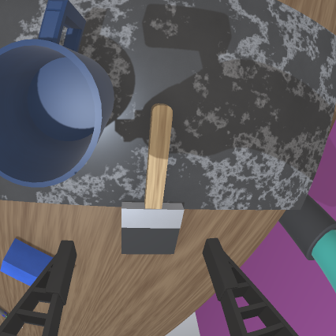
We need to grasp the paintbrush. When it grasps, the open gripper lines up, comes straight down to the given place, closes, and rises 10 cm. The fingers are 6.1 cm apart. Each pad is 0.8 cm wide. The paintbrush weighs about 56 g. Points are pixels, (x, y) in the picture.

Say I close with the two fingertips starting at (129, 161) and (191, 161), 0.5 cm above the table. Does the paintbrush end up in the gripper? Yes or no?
Yes
